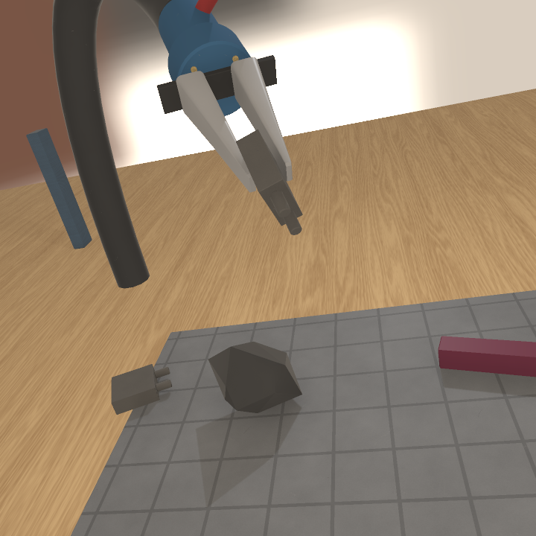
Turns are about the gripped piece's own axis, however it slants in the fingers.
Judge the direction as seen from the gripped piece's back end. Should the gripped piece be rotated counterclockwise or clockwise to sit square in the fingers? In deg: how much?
counterclockwise, 19 deg
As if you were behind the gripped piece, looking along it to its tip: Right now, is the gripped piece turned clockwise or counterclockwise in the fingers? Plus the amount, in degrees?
clockwise, 19 deg
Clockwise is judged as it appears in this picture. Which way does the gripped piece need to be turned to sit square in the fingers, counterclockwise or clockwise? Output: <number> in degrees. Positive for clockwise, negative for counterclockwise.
19
